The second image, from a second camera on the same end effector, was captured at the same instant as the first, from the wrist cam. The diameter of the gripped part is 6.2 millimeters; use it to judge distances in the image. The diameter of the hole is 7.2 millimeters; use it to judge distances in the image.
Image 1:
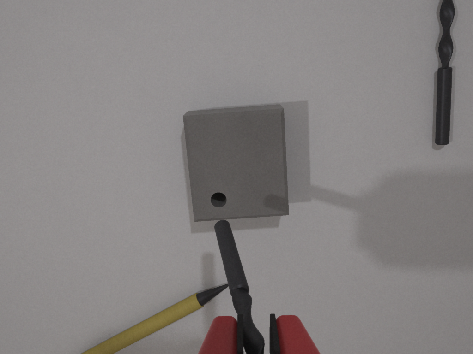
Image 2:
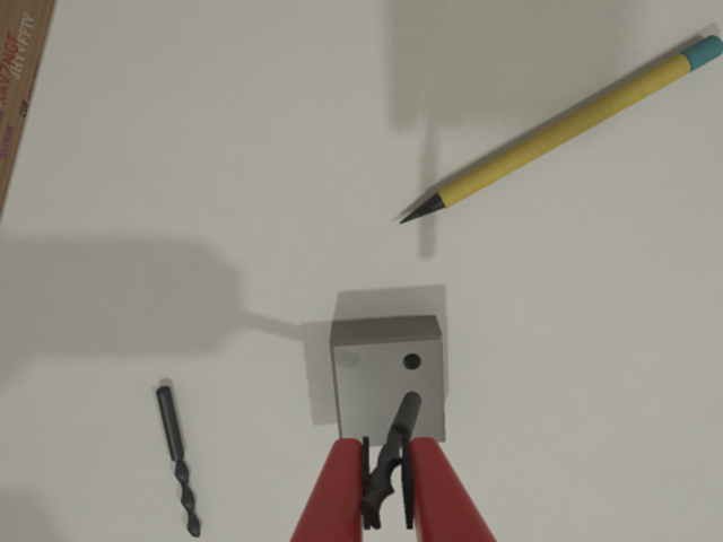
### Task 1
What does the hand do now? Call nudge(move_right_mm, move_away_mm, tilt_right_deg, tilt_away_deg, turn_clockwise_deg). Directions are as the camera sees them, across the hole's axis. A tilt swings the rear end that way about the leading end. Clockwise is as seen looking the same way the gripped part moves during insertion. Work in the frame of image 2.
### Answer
nudge(2.3, 1.4, 8, 18, 0)
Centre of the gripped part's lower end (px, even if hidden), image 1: (221, 225)
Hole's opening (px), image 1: (218, 199)
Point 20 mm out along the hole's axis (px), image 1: (216, 214)
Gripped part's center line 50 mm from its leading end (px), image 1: (250, 328)
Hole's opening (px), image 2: (412, 361)
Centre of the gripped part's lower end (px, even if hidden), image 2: (412, 400)
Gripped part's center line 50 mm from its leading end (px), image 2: (392, 455)
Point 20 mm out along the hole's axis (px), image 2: (417, 387)
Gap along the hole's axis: 2.95 cm
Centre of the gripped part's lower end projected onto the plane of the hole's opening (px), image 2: (405, 359)
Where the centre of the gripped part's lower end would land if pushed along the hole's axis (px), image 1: (224, 201)
